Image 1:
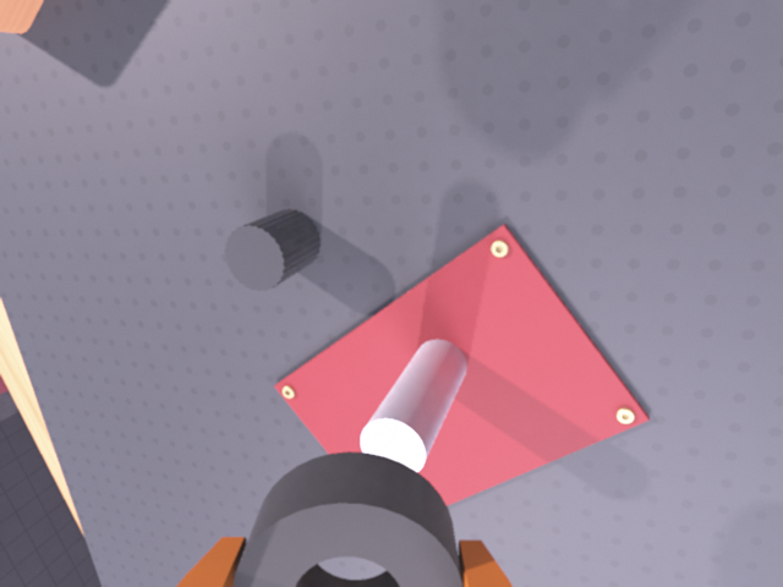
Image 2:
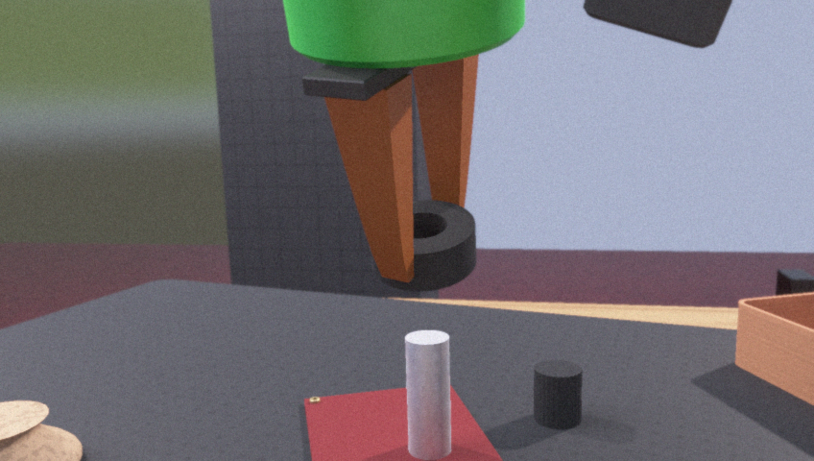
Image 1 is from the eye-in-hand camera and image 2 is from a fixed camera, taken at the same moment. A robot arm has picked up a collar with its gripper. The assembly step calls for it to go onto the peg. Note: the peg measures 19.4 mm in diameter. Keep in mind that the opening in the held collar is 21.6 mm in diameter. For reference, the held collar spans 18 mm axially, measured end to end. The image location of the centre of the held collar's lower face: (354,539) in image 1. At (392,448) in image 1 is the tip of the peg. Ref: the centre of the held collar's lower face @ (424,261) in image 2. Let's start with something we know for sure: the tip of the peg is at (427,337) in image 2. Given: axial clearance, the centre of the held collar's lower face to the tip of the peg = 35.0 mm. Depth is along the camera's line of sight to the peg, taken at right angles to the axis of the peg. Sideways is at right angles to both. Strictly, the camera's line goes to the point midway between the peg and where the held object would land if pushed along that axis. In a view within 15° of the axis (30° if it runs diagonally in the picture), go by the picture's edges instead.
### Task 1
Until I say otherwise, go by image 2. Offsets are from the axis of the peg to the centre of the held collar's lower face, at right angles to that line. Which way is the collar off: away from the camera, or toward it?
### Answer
toward
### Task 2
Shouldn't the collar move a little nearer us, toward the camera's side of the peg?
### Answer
No
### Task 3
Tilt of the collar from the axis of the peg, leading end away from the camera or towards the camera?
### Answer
away
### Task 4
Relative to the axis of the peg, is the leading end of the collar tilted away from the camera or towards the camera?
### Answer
away
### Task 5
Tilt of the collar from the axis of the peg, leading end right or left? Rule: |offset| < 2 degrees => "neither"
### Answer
right
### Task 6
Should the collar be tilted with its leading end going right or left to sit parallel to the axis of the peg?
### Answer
left
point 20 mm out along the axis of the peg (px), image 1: (365,496)
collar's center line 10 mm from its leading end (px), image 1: (351,573)
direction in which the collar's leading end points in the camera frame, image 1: [0.01, -0.25, 0.97]
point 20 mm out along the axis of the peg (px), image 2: (426,293)
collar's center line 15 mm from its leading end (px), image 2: (421,231)
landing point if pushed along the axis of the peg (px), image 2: (426,340)
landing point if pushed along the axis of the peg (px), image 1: (404,447)
